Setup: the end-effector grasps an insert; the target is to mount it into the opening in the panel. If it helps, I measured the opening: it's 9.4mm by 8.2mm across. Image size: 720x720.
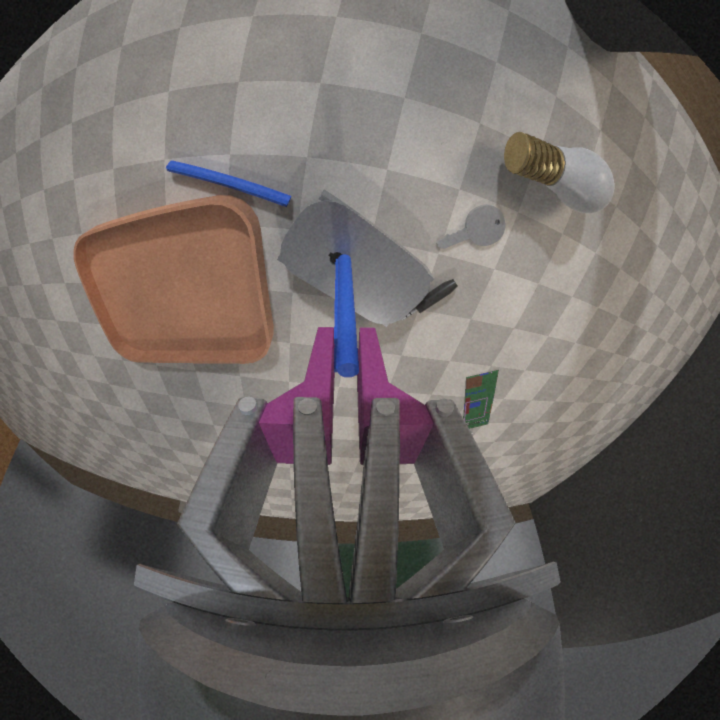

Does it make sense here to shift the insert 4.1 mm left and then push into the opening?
No. Tilt the insert's tail end 3° toward the camera, pivoting on its tip. Twist it 35° clockwise, as seen from its tail end. Then make that move, and guide it straight in.
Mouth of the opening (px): (337, 259)
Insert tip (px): (344, 260)
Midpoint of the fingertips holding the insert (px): (346, 353)
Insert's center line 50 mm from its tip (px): (346, 314)
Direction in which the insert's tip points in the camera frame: [-0.06, -0.72, 0.69]
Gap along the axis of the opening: 2.1 mm
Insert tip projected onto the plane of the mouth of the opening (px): (344, 258)
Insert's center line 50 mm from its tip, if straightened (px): (345, 309)
